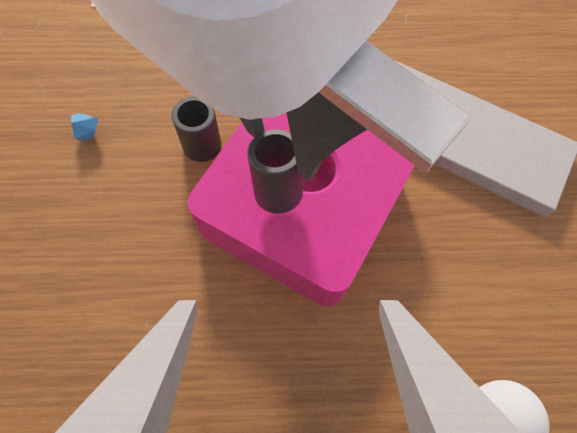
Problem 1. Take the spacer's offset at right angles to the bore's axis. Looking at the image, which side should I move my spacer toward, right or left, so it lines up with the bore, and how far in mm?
Right, 12.8 mm
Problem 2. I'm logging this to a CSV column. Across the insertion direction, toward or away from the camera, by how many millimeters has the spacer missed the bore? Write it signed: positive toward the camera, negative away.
18.6
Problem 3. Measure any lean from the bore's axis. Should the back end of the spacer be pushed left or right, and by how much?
Right, 3°
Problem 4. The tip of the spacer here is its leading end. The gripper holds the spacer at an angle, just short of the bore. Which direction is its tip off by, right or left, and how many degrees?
Right, 3 degrees
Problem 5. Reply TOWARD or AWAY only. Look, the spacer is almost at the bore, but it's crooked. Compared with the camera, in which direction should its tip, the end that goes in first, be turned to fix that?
AWAY
